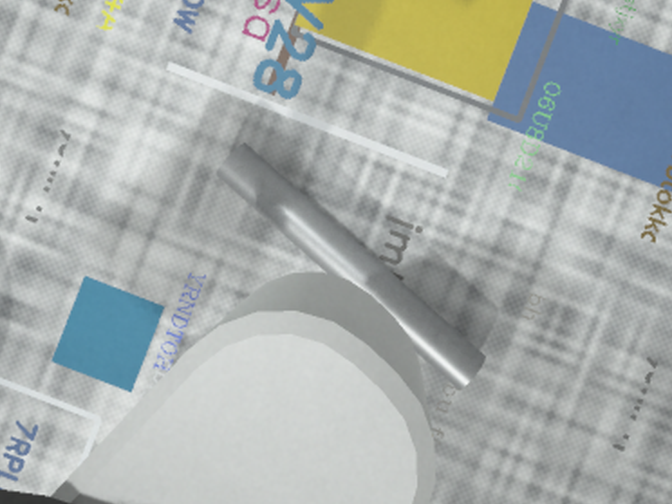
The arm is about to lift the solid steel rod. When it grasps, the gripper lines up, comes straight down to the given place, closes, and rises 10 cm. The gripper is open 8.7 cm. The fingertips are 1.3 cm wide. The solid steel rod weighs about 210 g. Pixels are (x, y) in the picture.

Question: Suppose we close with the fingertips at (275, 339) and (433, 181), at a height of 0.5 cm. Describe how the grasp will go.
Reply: It's held firmly, and lifts cleanly.
